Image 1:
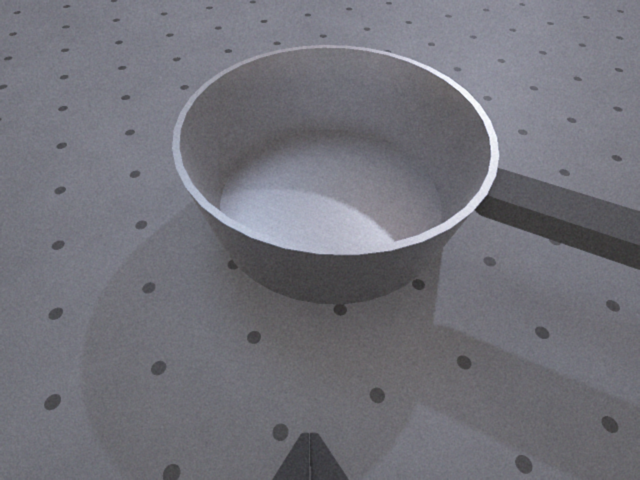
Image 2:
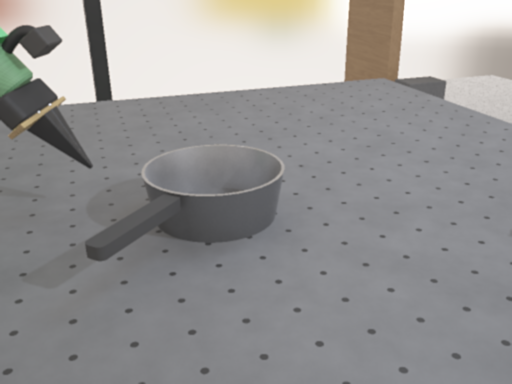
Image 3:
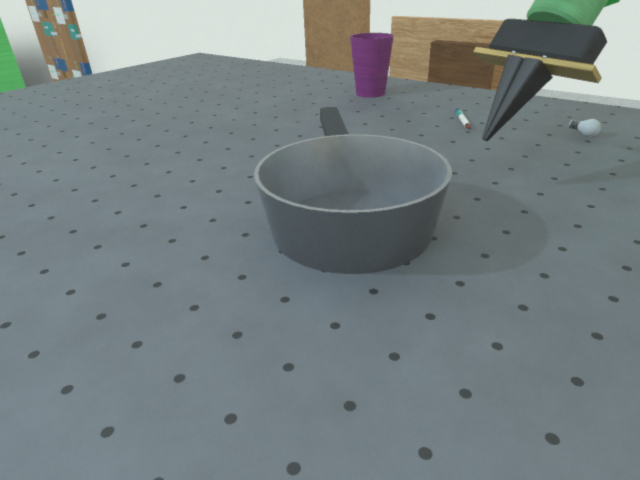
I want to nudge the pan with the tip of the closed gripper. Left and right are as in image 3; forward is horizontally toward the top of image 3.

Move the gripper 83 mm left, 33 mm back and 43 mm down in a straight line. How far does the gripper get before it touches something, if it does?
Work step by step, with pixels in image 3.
Path of the gripper's tip: [484, 140] to [403, 196]
Height above the table: 56 mm to 13 mm
After 81 mm, a finger hits the pan at [415, 185].
Answer: About 81 mm
